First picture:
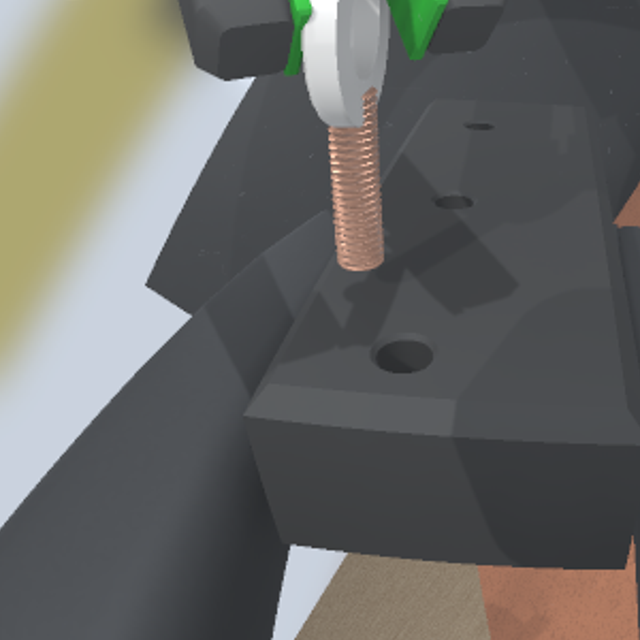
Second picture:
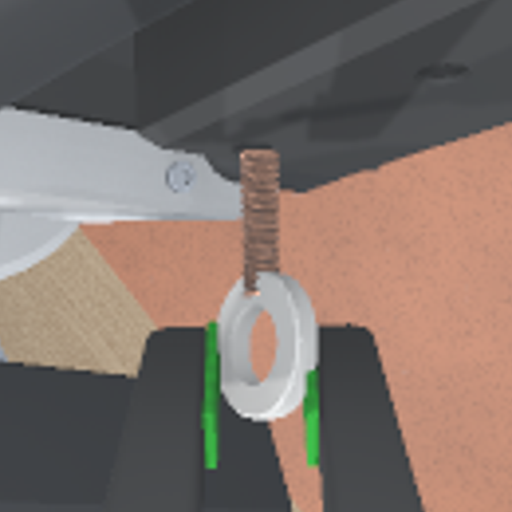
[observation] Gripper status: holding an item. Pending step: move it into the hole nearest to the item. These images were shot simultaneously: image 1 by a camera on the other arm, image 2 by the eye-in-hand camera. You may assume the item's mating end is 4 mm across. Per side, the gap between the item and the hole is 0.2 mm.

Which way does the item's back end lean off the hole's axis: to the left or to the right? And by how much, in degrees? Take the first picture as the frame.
0°
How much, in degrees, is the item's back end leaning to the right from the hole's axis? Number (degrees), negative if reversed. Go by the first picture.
0
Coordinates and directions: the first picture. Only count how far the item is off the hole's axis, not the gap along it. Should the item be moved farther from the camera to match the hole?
No
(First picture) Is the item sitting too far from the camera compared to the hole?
Yes
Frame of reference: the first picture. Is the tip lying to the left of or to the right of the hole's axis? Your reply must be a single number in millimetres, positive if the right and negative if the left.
-2.8
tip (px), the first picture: x=361, y=260
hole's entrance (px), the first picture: x=404, y=352
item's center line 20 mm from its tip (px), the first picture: x=350, y=15
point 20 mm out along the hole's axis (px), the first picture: x=393, y=83
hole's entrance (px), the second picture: x=254, y=149
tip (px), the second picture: x=259, y=153
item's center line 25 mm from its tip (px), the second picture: x=263, y=403
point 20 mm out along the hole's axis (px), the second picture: x=257, y=333
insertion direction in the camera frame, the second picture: [-0.02, -1.00, 0.01]
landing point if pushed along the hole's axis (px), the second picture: x=259, y=123
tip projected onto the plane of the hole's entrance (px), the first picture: x=363, y=292
